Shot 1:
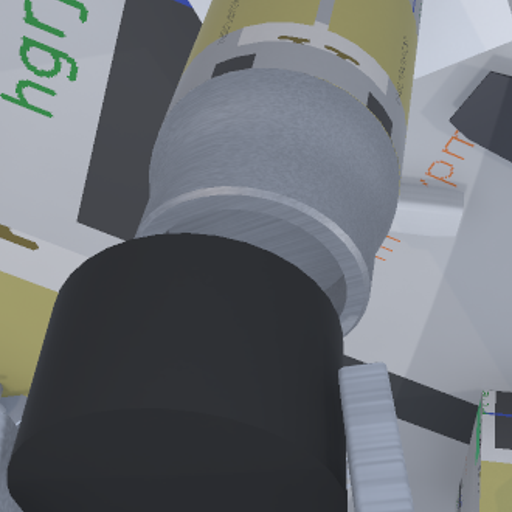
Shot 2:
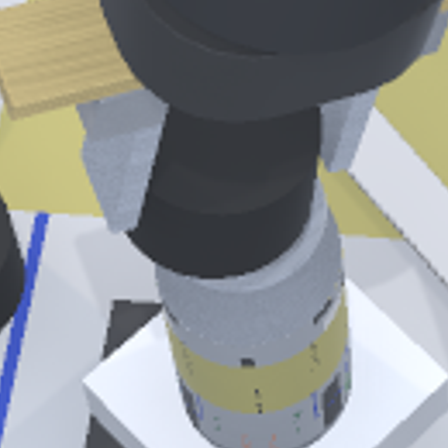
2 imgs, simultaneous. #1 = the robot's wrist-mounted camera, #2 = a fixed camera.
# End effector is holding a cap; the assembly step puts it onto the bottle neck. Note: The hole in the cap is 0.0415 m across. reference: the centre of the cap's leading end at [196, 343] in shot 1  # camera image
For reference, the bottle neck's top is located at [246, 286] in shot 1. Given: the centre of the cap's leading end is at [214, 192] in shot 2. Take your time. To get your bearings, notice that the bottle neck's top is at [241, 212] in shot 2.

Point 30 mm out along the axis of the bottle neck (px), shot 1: [208, 435]
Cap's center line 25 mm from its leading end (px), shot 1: [179, 478]
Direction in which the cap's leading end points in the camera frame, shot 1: [0.09, -0.80, 0.59]
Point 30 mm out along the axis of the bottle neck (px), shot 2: [233, 156]
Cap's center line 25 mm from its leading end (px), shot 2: [220, 137]
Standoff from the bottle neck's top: 13.6 mm
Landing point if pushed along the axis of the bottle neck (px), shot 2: [218, 217]
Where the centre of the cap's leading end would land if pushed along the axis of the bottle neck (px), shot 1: [214, 282]
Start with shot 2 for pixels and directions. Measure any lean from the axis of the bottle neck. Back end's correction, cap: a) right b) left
b
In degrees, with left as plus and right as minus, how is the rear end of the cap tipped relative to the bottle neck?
-8°
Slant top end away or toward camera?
toward
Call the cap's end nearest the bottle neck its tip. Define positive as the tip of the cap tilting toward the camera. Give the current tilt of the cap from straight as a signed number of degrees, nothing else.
3
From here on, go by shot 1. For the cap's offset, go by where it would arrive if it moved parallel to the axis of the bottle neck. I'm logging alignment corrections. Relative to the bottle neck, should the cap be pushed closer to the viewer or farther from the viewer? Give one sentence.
It should be pushed closer to the viewer.
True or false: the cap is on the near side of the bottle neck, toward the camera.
False
